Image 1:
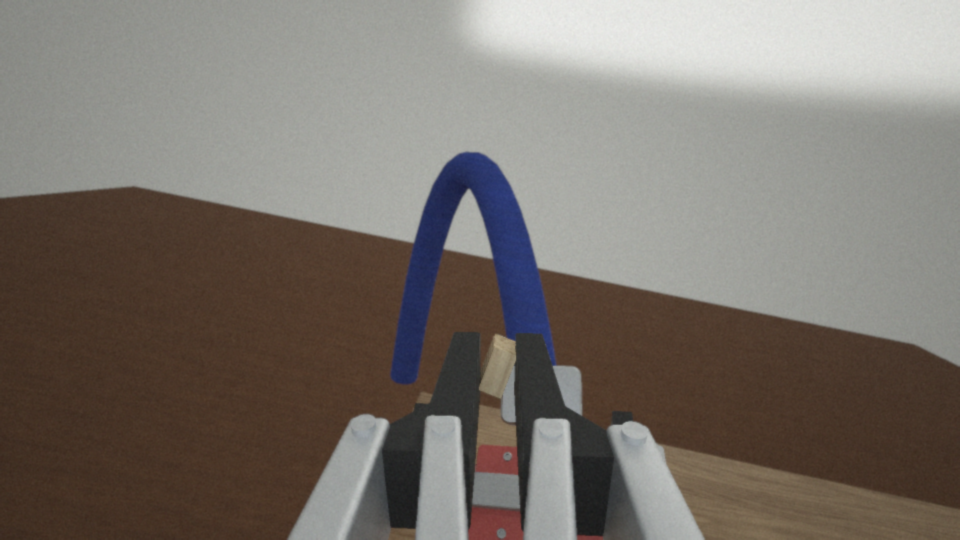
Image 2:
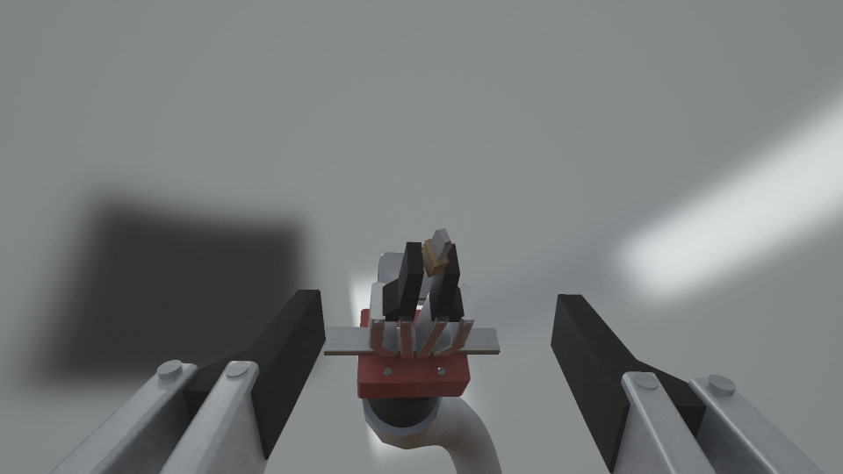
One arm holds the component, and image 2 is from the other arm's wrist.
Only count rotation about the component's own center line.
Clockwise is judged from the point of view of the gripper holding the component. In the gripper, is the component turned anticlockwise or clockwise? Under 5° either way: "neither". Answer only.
clockwise
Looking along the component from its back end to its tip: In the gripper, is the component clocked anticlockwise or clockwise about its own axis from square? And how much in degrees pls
20° clockwise
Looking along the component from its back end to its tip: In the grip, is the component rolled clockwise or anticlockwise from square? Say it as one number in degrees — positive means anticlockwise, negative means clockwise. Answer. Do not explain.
-20
